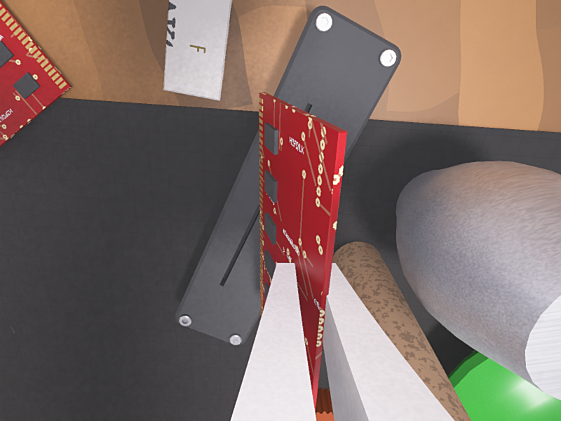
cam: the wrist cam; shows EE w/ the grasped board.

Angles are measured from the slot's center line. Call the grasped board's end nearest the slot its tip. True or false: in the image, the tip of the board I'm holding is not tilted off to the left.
False

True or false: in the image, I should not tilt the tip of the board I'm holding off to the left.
True

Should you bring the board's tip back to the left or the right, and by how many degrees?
The right, 19°

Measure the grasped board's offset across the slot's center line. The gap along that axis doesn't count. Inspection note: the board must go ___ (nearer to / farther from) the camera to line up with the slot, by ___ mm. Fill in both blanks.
Farther from, 1 mm

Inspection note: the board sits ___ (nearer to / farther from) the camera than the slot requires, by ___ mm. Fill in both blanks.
Nearer to, 1 mm

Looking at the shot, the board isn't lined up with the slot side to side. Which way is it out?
Right

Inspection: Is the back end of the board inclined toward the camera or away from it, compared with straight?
The back end is inclined 5° away from the camera.

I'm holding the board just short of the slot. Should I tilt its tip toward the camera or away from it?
Away from the camera.

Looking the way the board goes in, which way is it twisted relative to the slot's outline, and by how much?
Counterclockwise, 26°
